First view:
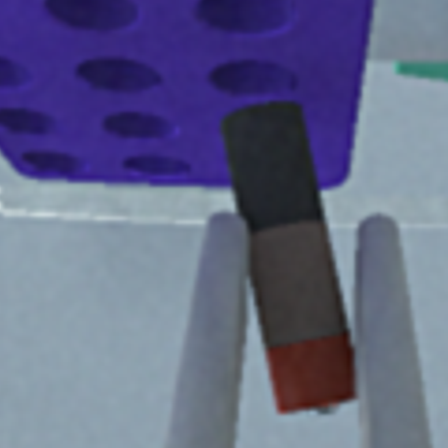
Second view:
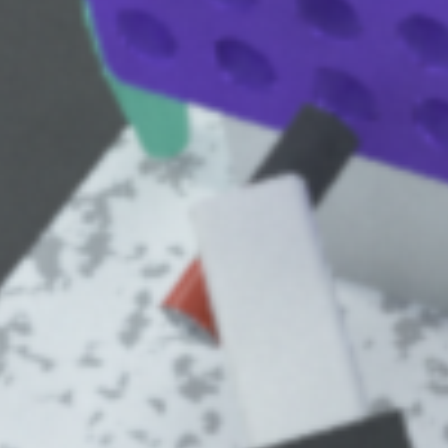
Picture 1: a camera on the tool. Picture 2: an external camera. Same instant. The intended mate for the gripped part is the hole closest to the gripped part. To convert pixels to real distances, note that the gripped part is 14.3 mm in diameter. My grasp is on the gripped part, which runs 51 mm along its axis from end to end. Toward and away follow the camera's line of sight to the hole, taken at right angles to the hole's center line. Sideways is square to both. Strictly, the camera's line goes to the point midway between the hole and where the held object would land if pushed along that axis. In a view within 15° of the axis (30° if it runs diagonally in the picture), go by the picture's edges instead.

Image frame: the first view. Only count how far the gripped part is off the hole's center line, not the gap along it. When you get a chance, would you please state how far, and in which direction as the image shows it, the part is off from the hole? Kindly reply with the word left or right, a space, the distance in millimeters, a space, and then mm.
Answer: right 1.5 mm

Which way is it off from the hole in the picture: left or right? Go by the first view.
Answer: Right

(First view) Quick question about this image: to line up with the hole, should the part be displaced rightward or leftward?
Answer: It should be displaced leftward.

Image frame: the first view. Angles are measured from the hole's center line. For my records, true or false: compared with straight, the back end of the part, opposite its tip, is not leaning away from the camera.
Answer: False

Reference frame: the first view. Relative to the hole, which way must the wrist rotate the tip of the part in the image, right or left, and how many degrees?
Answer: Right, 13.0 degrees

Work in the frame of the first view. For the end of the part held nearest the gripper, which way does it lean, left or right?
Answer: right

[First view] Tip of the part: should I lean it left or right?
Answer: Right.
